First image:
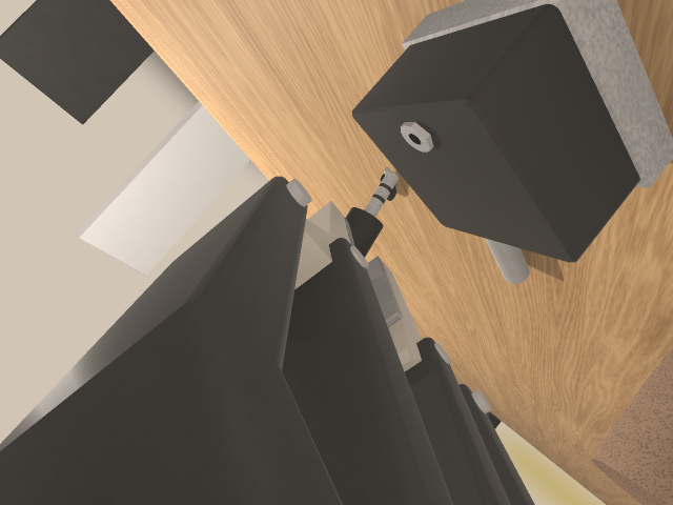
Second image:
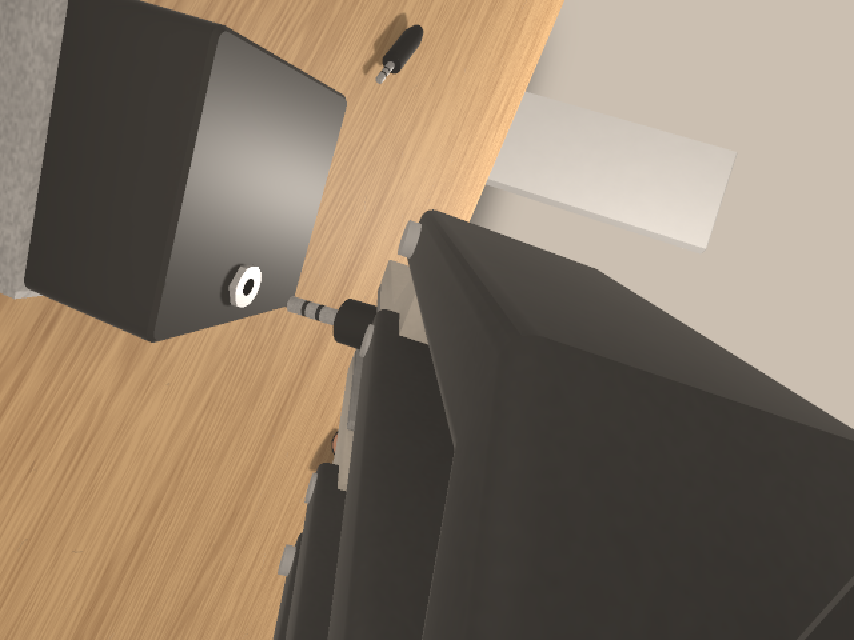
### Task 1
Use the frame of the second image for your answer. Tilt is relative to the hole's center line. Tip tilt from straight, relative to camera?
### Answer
9° away from the camera.

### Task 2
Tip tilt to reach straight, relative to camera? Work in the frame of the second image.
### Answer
9° toward the camera.

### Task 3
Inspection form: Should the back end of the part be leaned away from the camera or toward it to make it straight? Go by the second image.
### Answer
The back end should be leaned 9° away from the camera.

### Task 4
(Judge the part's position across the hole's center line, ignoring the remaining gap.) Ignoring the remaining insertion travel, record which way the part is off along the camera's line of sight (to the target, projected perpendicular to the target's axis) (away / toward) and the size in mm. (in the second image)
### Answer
Toward, 2.6 mm

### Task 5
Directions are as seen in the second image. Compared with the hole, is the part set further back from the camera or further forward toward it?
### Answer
Further forward

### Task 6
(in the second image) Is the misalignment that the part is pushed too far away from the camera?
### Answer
No

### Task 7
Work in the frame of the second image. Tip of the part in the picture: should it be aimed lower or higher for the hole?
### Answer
higher

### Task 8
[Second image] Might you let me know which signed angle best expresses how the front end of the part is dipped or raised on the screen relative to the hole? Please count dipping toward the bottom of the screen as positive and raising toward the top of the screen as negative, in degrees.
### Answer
+4°

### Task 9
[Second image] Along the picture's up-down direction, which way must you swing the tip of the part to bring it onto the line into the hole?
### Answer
Upward
